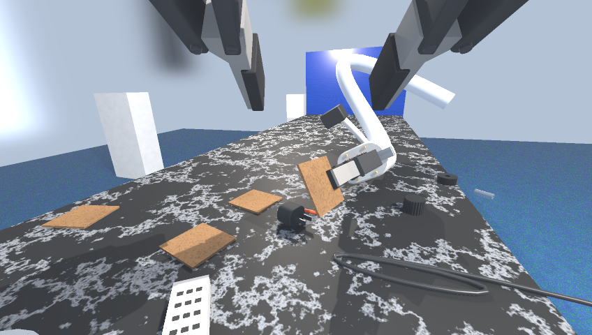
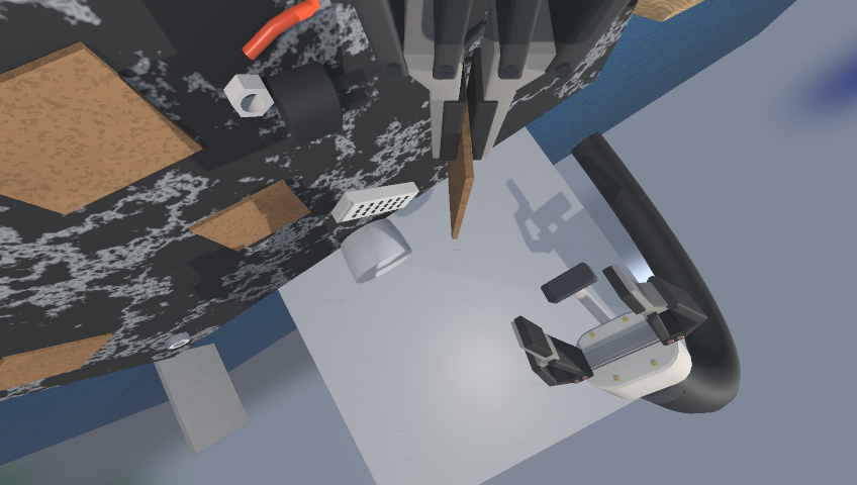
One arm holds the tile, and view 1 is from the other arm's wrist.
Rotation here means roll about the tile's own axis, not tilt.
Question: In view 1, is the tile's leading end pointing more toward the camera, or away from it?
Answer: Toward

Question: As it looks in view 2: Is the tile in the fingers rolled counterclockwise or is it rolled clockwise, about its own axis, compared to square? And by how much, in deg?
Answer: Counterclockwise, 2°

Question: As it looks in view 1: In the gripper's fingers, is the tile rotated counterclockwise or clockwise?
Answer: Clockwise
